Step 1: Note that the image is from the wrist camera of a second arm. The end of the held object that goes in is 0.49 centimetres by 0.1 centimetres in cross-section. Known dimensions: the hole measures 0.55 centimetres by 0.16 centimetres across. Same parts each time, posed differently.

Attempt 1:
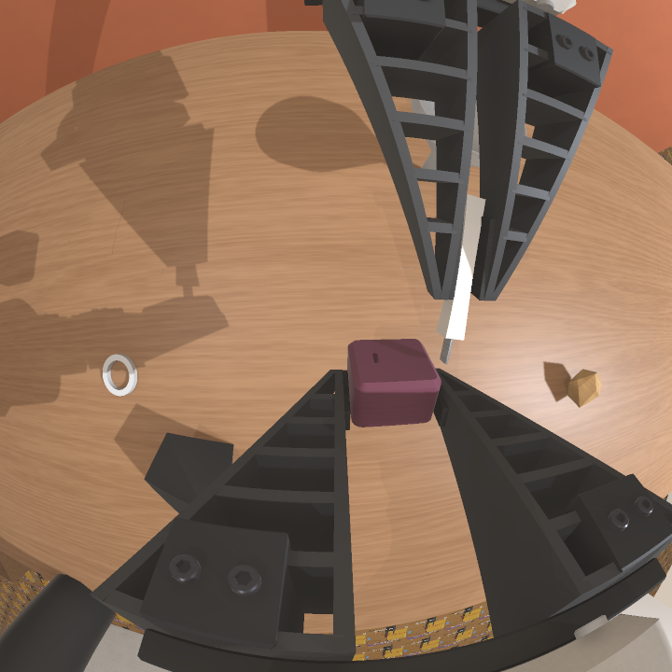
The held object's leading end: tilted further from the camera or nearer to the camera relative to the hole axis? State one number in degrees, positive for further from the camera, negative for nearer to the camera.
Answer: -19
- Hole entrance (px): (375, 357)
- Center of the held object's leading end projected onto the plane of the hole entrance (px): (443, 364)
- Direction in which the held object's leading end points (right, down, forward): [-0.13, 0.96, 0.24]

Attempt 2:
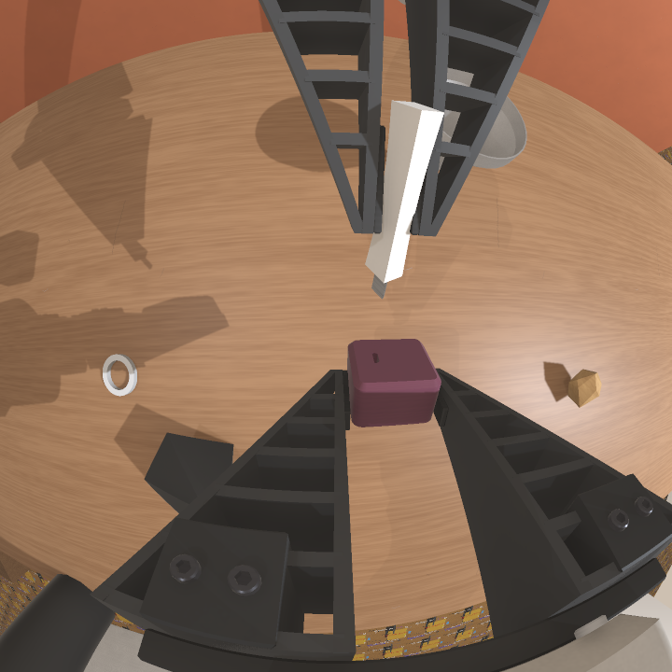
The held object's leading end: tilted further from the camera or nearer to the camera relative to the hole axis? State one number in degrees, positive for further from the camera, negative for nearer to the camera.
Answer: +20
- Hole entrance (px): (375, 357)
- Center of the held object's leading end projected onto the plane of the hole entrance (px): (373, 355)
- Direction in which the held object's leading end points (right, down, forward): [-0.07, 0.61, 0.79]

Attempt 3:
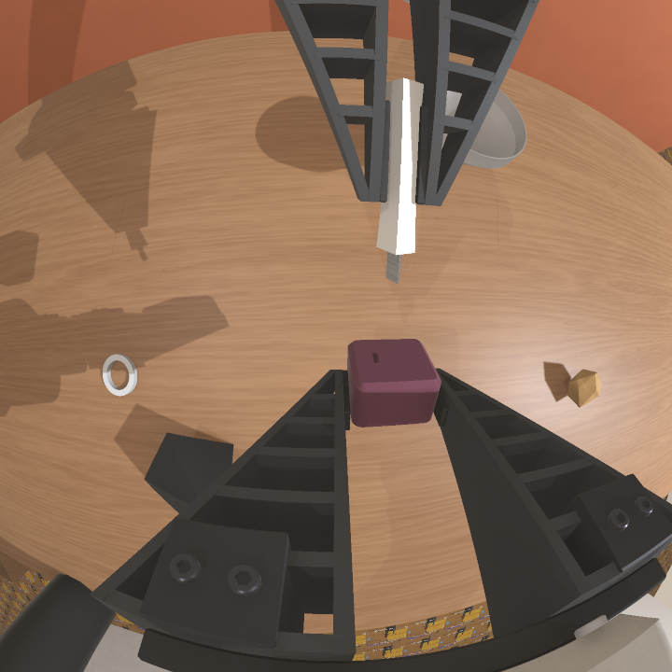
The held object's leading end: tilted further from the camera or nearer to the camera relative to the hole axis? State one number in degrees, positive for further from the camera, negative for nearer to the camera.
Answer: 0
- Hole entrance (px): (375, 357)
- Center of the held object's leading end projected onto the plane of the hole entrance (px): (384, 362)
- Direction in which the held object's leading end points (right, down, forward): [-0.01, 0.86, 0.51]

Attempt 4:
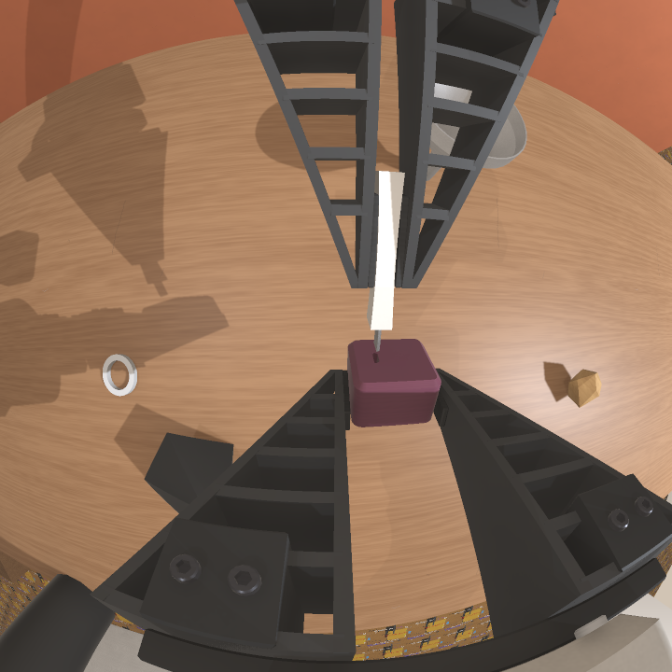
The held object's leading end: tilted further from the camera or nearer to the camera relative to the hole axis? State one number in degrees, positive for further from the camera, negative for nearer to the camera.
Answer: 0
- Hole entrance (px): (375, 357)
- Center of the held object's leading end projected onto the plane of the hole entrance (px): (375, 357)
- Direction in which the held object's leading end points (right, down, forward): [-0.01, 0.86, 0.52]

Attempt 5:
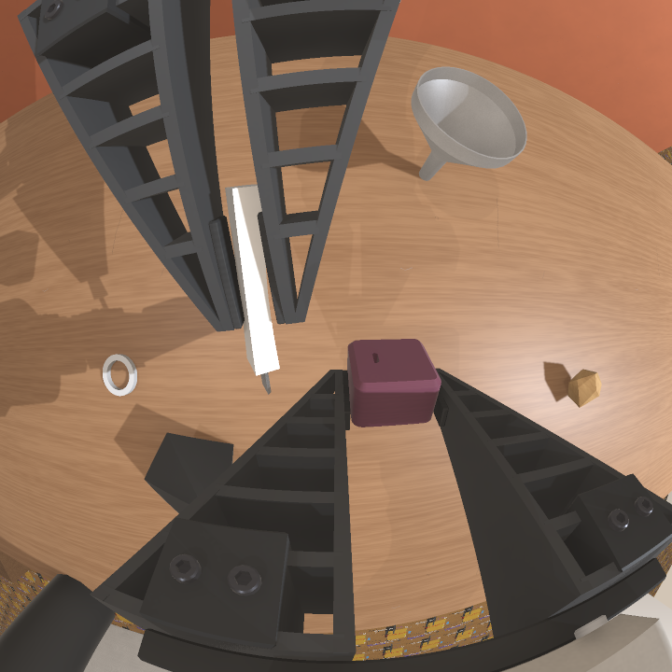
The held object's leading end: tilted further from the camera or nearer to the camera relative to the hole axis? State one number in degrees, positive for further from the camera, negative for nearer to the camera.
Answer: 0
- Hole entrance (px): (375, 357)
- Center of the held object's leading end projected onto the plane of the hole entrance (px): (267, 392)
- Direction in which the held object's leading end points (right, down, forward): [-0.01, 0.85, 0.52]

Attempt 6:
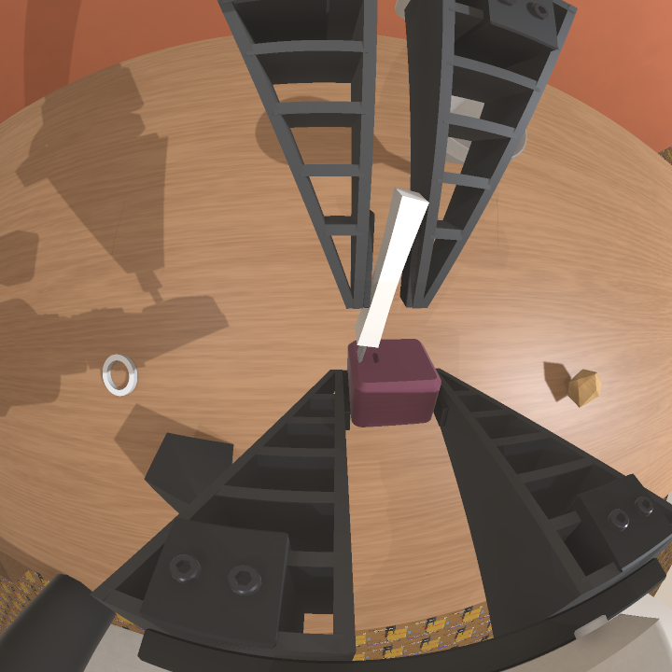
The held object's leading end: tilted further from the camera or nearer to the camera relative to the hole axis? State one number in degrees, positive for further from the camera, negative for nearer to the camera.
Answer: +8
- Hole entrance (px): (375, 357)
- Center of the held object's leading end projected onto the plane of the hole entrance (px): (359, 358)
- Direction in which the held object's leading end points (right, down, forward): [-0.19, 0.75, 0.64]

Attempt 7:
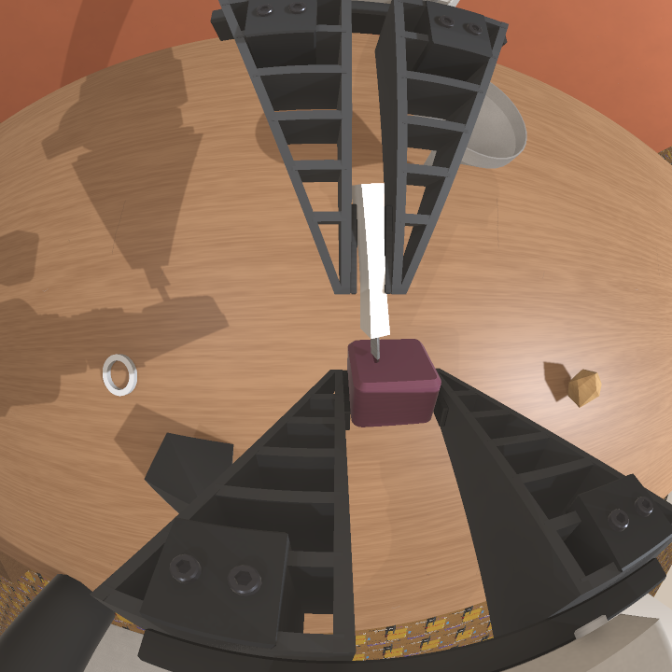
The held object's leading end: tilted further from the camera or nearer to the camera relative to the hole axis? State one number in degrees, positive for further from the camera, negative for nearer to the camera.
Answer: -4
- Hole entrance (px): (375, 357)
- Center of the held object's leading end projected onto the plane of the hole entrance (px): (375, 357)
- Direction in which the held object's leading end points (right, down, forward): [0.09, 0.90, 0.43]

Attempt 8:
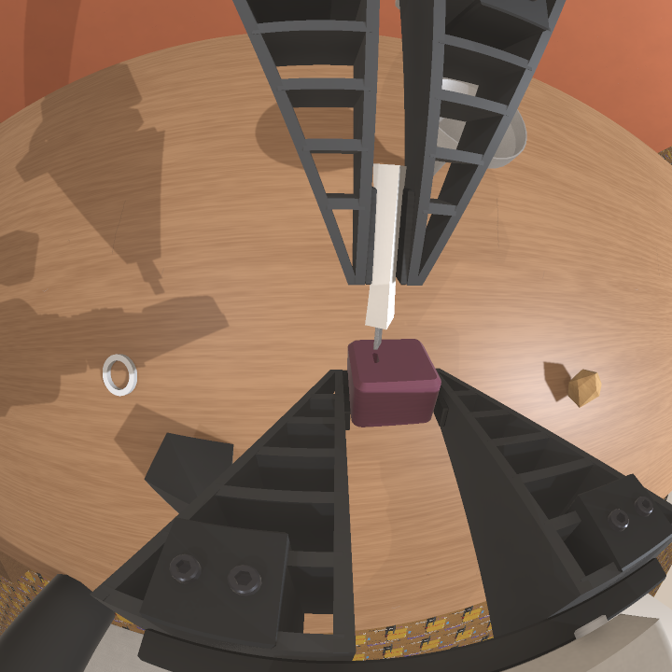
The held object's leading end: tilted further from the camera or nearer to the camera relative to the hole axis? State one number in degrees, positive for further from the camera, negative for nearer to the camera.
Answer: 0
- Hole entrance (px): (375, 357)
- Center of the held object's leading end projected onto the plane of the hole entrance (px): (376, 360)
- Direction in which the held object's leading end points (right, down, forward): [-0.01, 0.85, 0.52]
